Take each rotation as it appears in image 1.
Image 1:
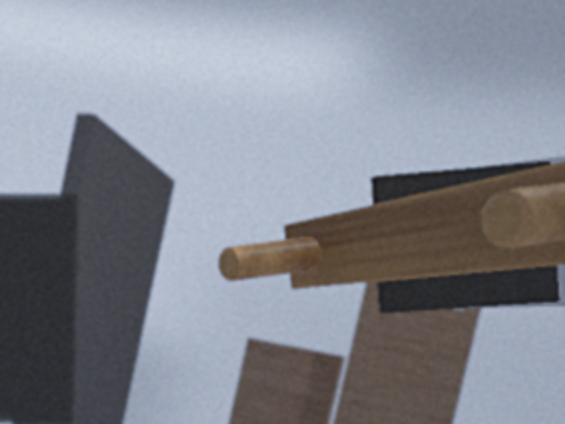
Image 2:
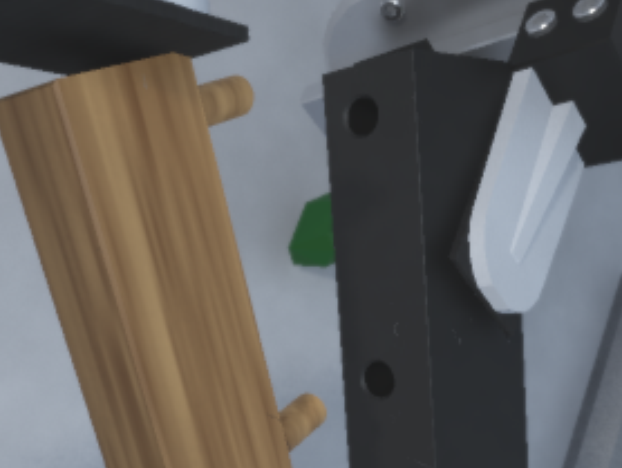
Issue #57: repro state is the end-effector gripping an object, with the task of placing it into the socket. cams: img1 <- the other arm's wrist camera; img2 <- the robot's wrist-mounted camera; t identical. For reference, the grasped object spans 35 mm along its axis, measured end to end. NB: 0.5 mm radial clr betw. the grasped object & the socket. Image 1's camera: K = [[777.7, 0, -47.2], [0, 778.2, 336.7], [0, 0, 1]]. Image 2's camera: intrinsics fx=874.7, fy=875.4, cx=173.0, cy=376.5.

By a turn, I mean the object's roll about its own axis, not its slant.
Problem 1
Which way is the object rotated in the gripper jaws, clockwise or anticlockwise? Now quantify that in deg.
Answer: Clockwise, 2°
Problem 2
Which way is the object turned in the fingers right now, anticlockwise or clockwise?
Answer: Clockwise
